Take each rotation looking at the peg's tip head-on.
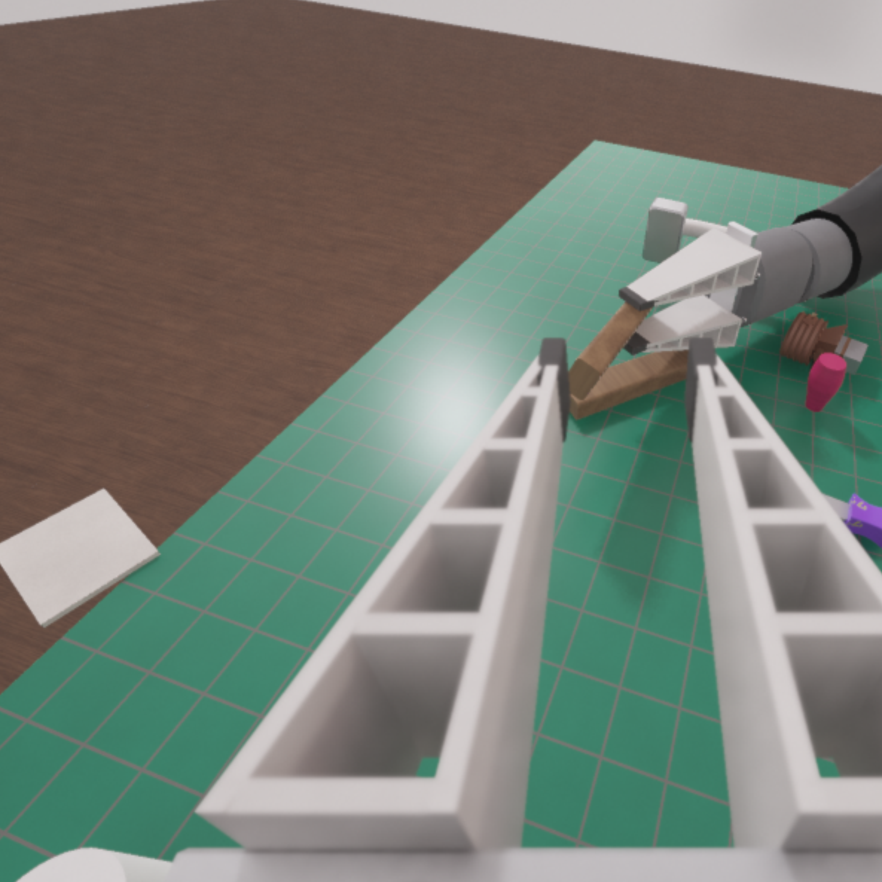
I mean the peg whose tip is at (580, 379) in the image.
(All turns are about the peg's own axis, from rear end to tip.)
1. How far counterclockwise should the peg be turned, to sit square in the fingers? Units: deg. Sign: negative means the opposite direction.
21
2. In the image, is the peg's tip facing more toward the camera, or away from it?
Toward
